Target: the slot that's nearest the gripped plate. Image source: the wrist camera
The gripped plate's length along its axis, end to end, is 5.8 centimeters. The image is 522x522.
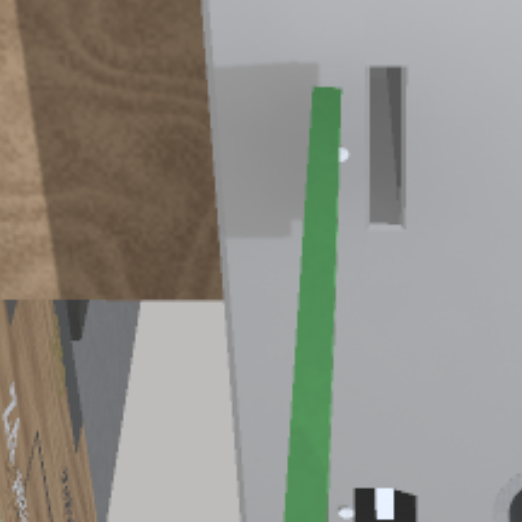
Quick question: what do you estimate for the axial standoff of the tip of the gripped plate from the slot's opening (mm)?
3.2
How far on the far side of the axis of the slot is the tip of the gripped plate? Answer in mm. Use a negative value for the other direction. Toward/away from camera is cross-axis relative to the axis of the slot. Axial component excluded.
-1.6
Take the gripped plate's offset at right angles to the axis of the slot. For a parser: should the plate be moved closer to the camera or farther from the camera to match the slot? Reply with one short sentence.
It should be moved farther from the camera.
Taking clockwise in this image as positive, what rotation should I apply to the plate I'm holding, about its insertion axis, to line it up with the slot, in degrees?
-2°
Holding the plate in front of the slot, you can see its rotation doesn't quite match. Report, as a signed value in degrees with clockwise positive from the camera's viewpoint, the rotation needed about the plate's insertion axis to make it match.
-2 degrees
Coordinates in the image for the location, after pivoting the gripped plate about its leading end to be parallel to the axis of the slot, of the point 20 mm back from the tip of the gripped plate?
(328, 345)
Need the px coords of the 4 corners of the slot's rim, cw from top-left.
(369, 70), (401, 70), (400, 228), (370, 227)
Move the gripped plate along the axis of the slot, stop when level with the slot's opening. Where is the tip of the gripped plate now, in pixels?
(325, 141)
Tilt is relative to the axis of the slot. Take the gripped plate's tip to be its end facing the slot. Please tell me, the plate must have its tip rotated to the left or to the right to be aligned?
To the left.
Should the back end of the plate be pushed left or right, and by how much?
Right, 3°
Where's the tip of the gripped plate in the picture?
(325, 165)
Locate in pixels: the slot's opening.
(385, 151)
